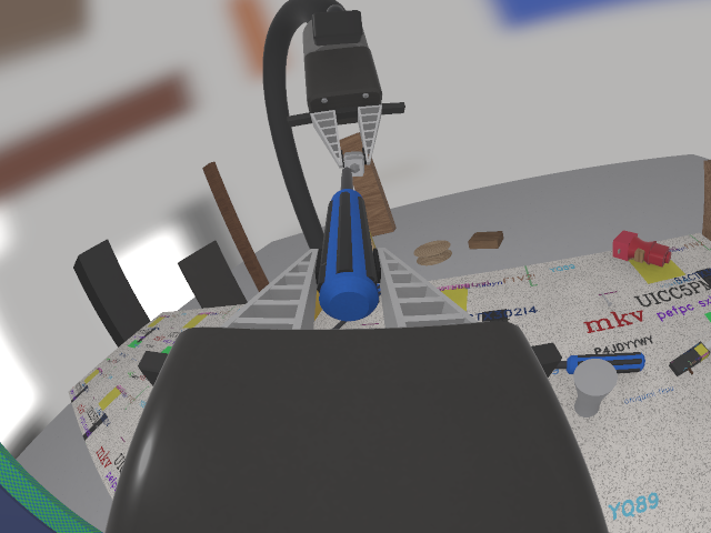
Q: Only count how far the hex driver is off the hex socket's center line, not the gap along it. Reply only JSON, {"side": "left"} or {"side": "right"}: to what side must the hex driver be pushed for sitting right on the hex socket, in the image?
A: {"side": "right"}
